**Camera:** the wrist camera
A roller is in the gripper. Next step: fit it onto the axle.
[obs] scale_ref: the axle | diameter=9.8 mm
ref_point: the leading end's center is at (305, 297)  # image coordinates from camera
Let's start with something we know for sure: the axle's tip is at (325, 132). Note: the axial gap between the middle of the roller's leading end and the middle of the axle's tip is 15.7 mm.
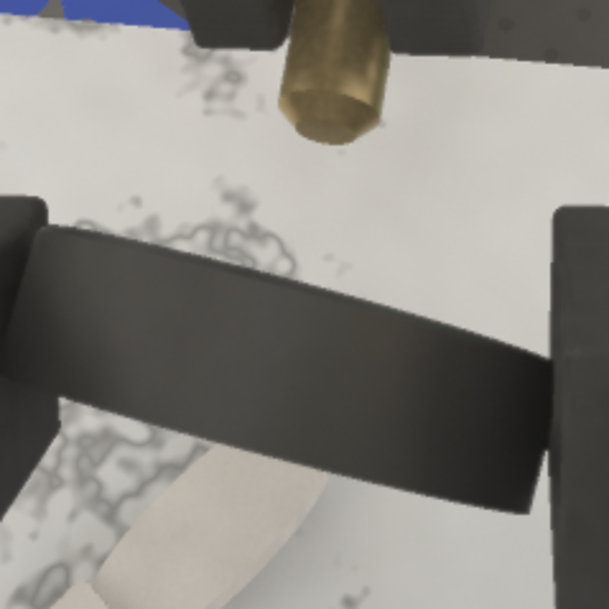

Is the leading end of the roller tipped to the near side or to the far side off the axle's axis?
Near side

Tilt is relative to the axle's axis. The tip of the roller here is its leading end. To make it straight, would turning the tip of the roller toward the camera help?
No

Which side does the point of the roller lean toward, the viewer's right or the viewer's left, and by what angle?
The viewer's right, 6°

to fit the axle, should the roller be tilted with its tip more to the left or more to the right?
left

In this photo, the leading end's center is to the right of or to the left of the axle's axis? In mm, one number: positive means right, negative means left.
1
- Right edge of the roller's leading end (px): (563, 367)
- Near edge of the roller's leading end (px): (301, 281)
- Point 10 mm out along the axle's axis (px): (308, 231)
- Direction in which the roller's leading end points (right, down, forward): [0.26, -0.96, 0.11]
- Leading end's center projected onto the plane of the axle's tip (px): (333, 140)
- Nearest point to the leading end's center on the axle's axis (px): (297, 290)
